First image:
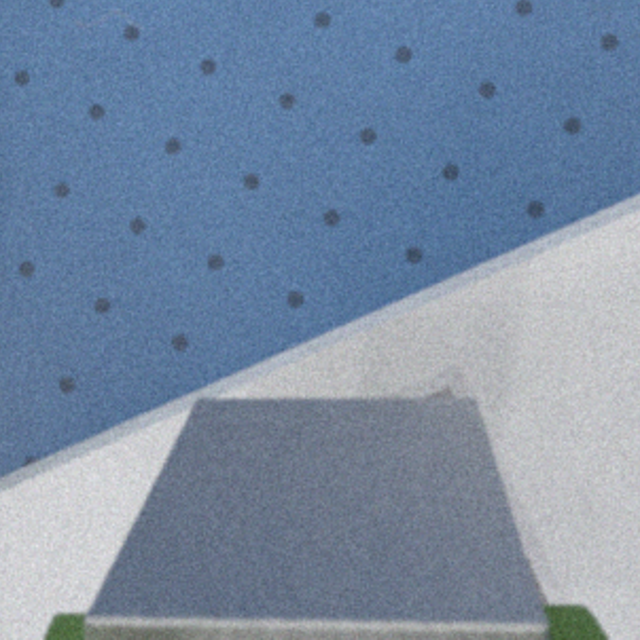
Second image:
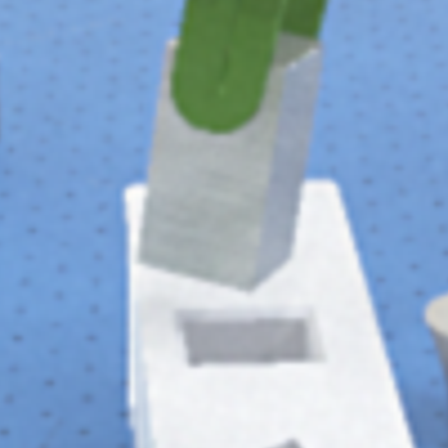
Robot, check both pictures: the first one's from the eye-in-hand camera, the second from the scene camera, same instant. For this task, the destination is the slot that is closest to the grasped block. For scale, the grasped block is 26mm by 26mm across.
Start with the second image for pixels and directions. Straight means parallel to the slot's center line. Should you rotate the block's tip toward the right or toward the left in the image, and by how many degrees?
Toward the right, 8°
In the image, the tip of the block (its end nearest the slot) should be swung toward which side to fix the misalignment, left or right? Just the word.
right
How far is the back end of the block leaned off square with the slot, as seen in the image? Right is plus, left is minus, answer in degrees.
8°
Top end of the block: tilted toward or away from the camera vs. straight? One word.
away
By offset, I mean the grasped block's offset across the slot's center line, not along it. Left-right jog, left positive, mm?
-7 mm
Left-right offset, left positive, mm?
7 mm
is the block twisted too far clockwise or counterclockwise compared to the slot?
clockwise
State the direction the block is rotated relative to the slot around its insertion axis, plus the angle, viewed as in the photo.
clockwise, 24°
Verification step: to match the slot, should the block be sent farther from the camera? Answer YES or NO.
YES
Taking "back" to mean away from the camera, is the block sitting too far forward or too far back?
too far forward
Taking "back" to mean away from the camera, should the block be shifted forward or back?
back
